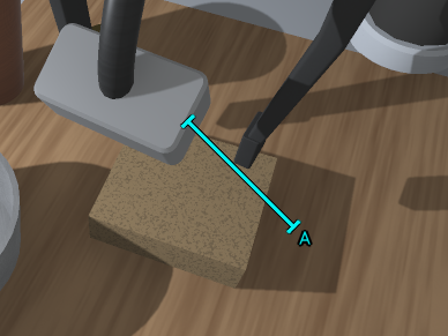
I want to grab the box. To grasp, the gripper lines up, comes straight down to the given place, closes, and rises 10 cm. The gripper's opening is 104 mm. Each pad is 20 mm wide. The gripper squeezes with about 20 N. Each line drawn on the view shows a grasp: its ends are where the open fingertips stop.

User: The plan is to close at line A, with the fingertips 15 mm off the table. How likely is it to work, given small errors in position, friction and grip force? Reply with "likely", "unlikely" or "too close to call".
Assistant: unlikely
